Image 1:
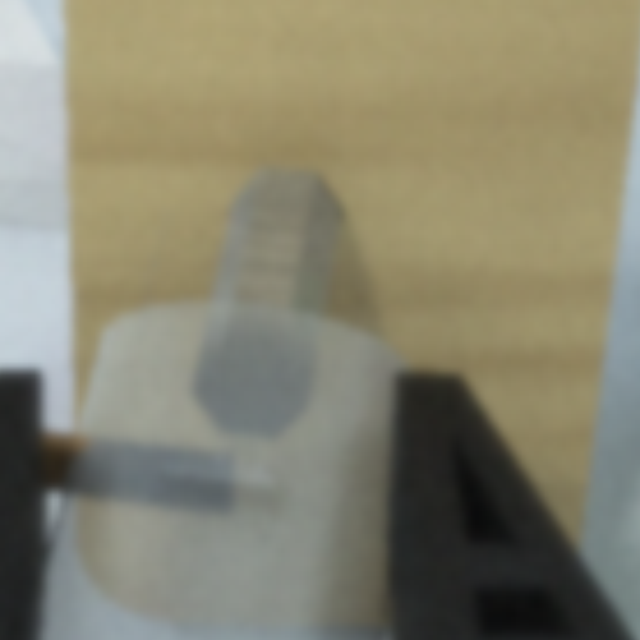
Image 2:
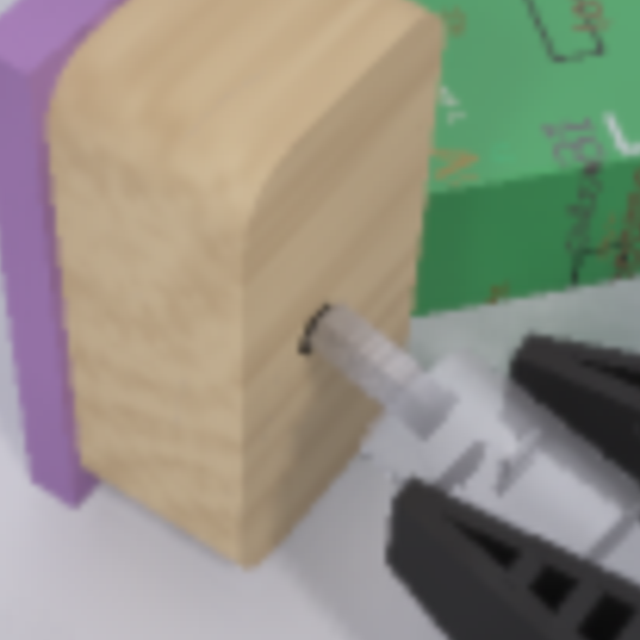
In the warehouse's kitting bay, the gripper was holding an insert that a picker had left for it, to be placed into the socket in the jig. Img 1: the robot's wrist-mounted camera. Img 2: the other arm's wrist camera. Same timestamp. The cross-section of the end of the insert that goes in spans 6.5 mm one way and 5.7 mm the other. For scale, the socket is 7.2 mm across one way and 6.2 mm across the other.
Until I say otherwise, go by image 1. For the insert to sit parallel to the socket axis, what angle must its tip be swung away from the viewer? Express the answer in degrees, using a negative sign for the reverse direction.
3
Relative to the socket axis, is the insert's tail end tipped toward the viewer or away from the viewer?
Away
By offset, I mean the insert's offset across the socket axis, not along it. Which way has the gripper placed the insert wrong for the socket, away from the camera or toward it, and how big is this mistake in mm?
Toward the camera, 1.9 mm.
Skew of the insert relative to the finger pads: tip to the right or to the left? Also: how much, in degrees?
Right, 9°
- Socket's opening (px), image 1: [286, 212]
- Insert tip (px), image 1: [287, 202]
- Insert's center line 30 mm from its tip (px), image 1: [208, 613]
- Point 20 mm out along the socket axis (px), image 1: [293, 453]
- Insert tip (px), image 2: [327, 324]
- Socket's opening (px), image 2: [316, 329]
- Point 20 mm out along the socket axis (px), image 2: [473, 421]
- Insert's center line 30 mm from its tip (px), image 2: [540, 502]
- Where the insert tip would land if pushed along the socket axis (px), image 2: [317, 318]
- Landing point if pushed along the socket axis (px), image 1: [287, 188]
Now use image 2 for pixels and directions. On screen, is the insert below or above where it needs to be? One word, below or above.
above
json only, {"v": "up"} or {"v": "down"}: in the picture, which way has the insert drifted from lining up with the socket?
{"v": "up"}
